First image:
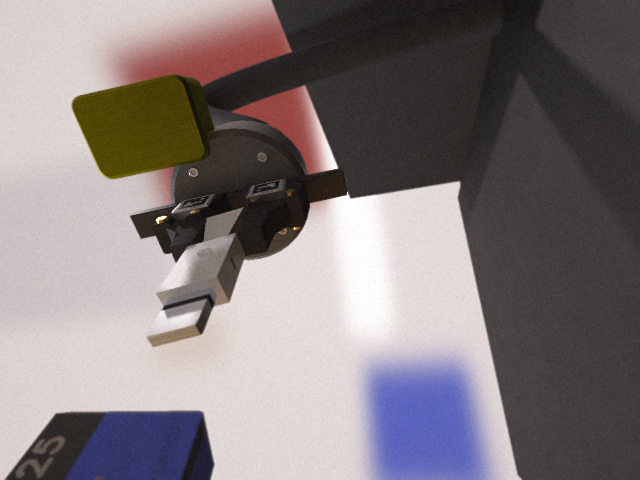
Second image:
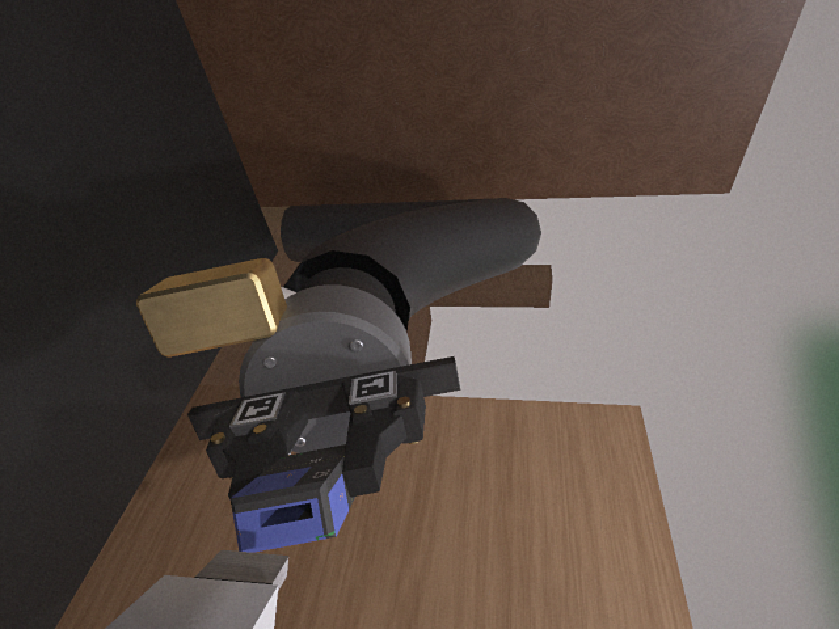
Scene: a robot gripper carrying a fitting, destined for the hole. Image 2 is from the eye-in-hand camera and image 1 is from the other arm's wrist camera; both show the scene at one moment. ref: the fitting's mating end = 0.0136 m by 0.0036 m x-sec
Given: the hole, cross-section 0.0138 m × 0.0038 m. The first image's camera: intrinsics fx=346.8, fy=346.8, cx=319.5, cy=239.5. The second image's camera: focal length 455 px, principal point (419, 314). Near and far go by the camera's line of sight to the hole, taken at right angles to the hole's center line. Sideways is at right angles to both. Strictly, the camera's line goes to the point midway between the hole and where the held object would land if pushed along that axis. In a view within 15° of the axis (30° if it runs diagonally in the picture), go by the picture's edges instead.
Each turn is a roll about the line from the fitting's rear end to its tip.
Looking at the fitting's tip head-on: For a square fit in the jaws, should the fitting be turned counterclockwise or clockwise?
Clockwise

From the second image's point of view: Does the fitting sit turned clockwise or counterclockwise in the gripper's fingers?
Clockwise
